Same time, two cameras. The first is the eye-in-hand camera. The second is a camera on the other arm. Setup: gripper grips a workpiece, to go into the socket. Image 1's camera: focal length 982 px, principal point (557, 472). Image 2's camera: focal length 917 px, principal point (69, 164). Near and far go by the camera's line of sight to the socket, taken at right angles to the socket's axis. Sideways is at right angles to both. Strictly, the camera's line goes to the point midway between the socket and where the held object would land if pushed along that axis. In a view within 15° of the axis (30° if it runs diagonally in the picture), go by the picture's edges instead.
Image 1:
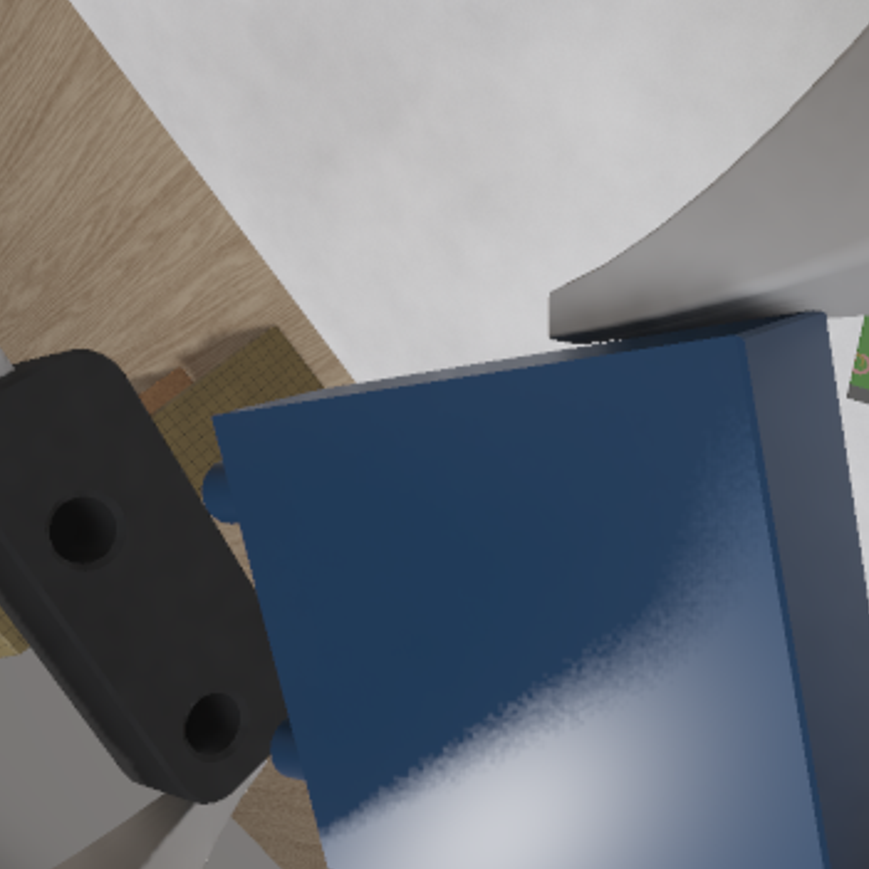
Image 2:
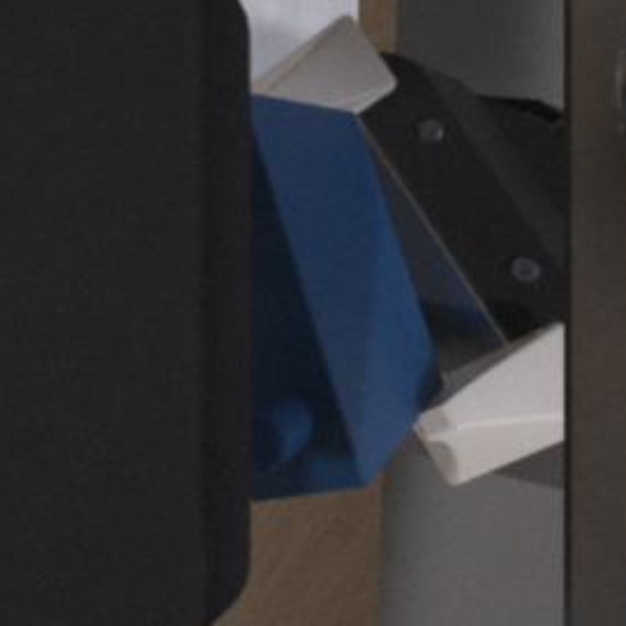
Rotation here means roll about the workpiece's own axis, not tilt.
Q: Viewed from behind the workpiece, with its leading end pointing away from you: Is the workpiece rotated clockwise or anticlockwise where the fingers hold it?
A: anticlockwise

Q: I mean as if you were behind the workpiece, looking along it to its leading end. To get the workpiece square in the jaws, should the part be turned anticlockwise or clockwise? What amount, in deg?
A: clockwise, 15 degrees

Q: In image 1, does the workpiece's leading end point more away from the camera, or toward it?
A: away

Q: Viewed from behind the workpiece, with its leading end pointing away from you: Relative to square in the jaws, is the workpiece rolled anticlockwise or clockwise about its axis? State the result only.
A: anticlockwise
